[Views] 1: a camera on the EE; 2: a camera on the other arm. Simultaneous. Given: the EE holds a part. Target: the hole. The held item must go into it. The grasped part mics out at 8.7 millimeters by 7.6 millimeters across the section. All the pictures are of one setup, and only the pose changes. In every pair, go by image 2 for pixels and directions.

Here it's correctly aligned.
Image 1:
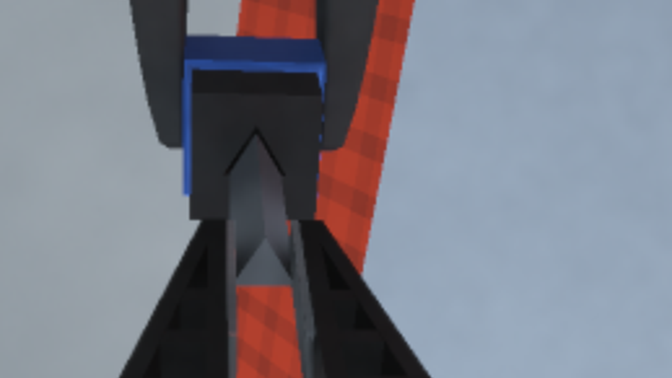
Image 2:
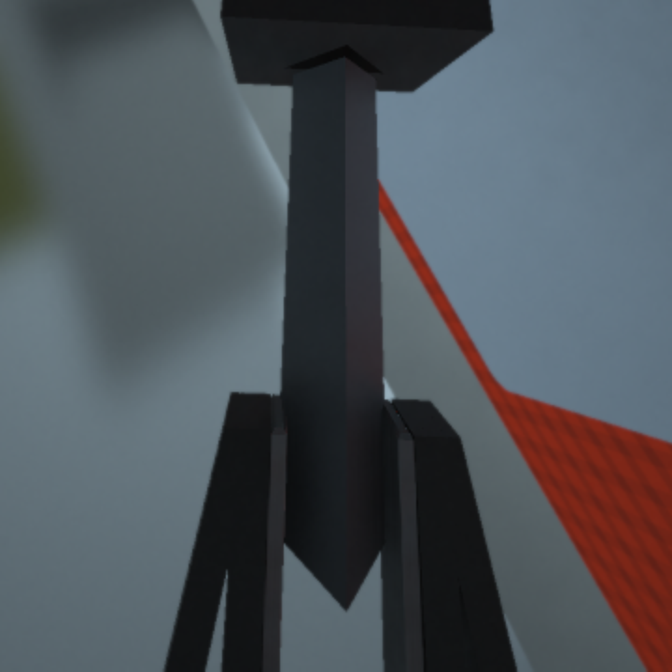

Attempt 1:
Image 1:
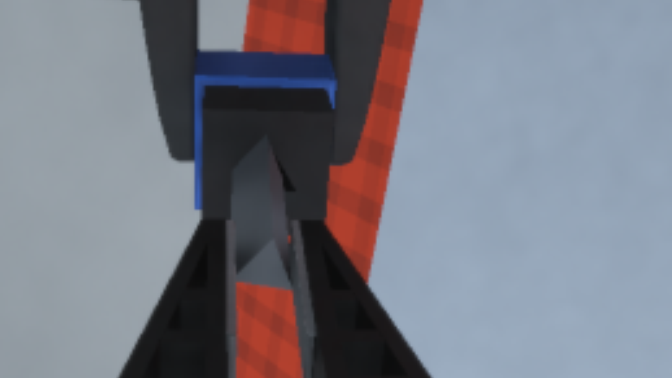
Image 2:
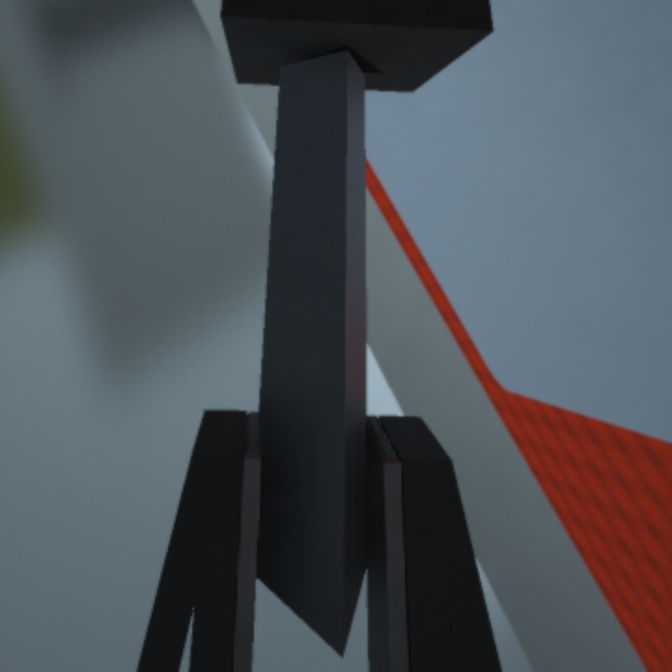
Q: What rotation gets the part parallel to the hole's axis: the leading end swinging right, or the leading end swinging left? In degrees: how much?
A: left, 1°

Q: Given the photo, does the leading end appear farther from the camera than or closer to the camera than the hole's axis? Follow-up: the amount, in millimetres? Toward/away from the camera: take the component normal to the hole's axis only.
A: closer, 3.1 mm

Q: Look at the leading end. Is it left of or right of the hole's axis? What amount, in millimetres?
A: left, 0.7 mm
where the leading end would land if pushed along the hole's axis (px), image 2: [330, 54]

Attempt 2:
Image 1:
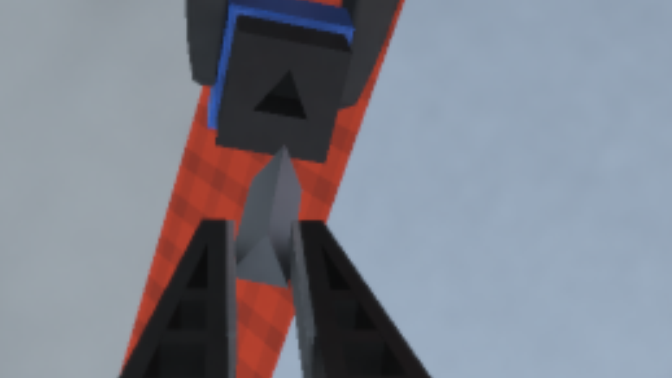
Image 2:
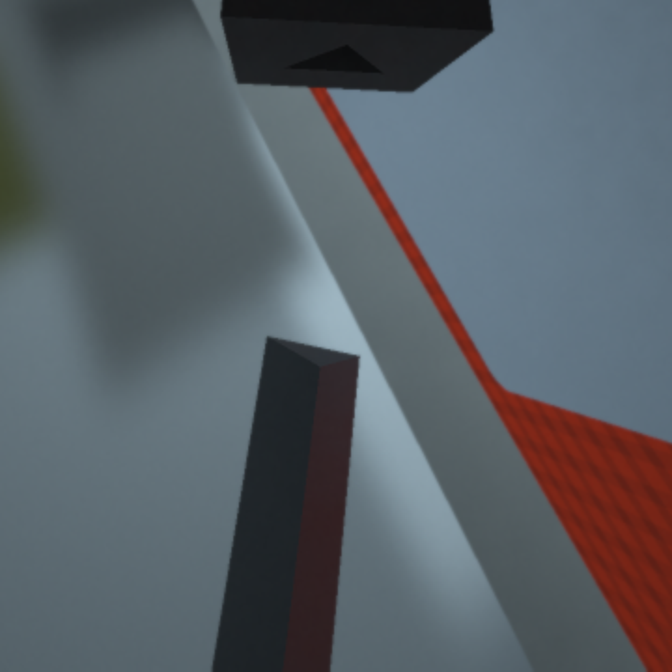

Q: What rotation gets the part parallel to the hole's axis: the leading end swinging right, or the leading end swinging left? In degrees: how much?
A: left, 7°

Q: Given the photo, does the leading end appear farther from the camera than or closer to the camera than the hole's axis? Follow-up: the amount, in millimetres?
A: farther, 3.4 mm

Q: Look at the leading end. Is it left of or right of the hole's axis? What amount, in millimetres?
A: left, 1.8 mm
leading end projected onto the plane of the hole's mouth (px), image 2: [320, 71]

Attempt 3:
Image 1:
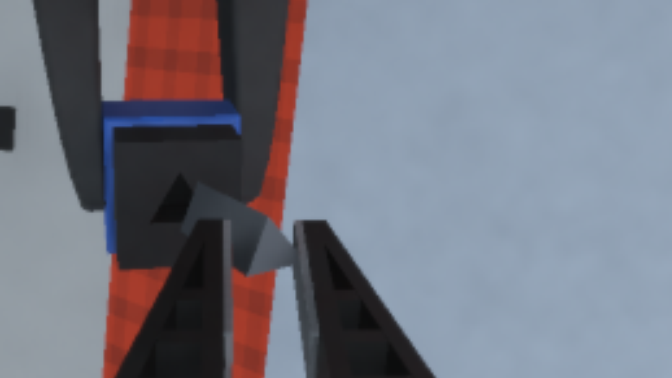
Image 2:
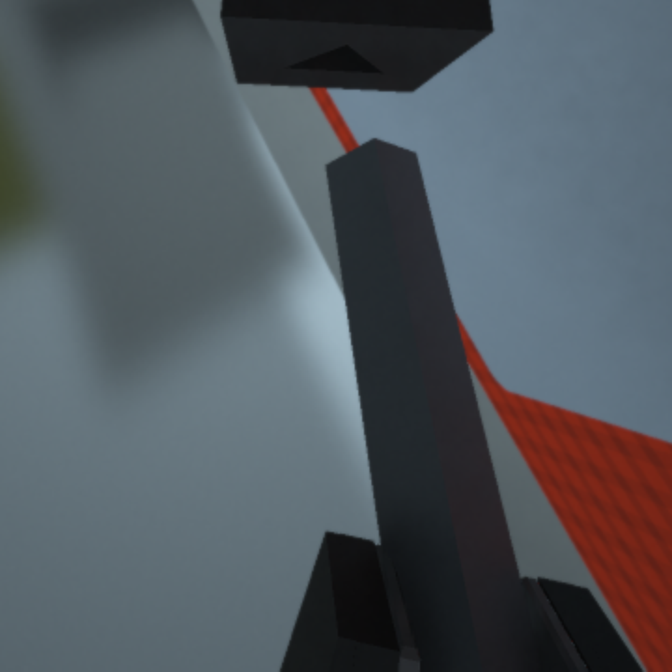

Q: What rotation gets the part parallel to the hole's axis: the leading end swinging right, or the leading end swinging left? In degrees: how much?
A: right, 10°

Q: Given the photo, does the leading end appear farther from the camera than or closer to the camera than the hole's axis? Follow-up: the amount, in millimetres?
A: closer, 1.3 mm

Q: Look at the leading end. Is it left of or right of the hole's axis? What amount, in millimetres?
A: right, 3.2 mm
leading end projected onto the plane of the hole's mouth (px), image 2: [369, 59]

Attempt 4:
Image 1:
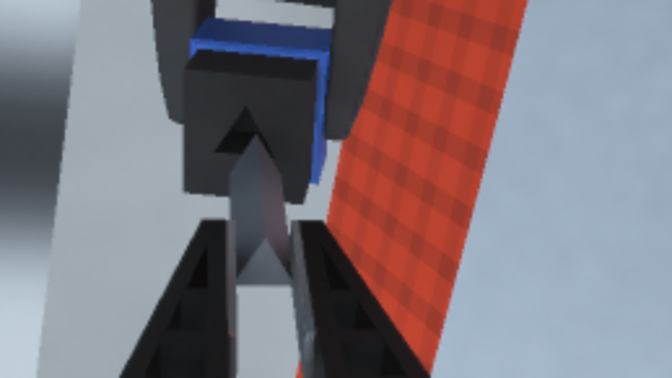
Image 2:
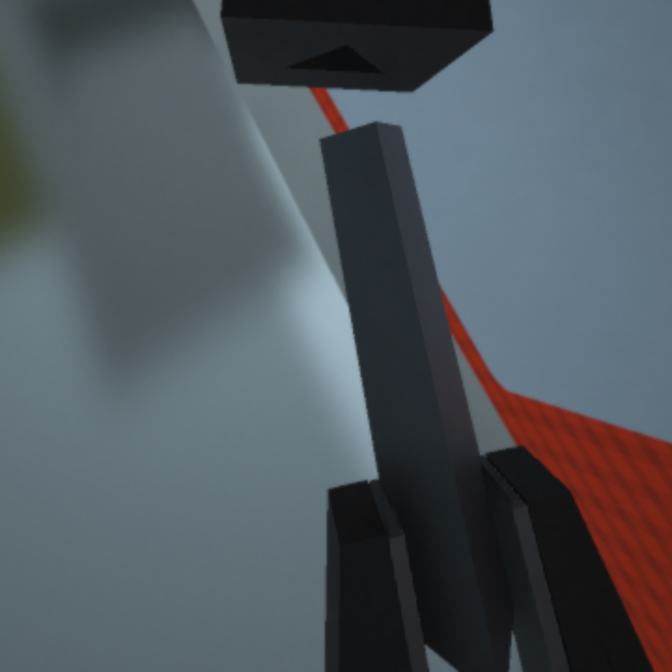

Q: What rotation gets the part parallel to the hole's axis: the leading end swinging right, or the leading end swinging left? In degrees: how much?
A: right, 11°

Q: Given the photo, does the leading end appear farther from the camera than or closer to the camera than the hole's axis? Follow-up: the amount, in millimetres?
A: farther, 1.7 mm

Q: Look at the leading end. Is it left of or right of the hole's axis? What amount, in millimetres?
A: right, 2.7 mm
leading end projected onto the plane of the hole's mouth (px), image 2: [364, 67]

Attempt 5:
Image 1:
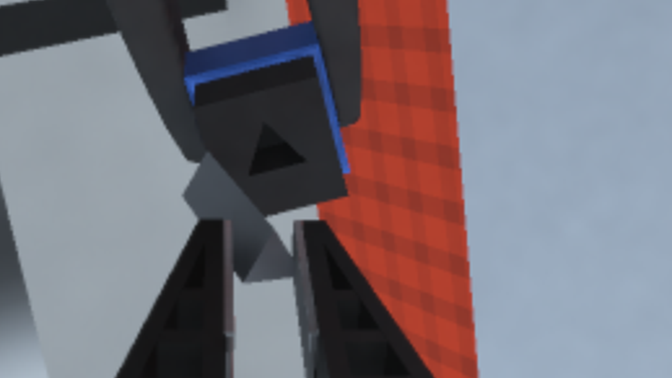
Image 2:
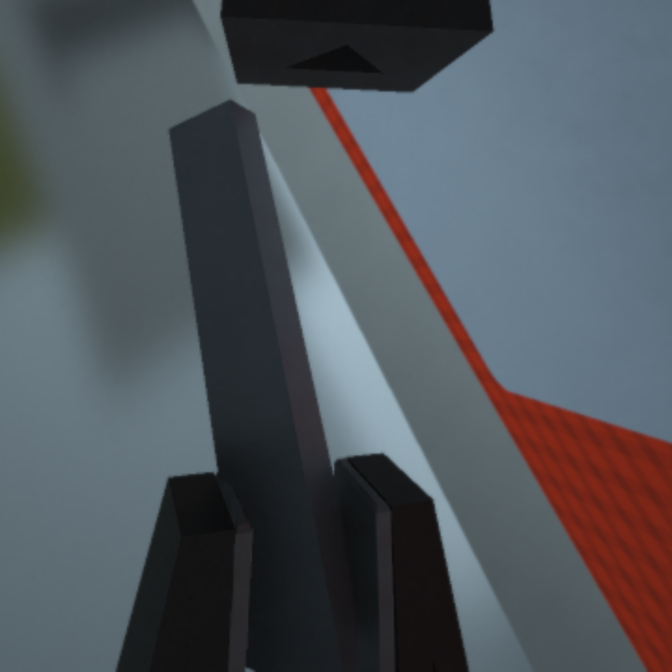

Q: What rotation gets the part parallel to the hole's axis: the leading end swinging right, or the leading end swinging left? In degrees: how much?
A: right, 16°

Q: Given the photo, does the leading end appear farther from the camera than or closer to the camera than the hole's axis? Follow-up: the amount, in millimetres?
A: closer, 1.1 mm

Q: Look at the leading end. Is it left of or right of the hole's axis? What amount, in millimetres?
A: left, 11.4 mm
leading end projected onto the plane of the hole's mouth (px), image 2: [224, 54]
